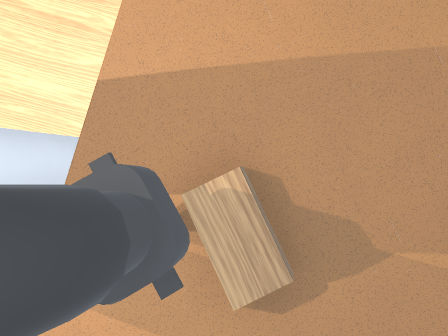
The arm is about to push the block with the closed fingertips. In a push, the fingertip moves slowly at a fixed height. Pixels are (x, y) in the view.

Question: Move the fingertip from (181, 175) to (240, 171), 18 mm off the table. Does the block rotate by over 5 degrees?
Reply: Yes.
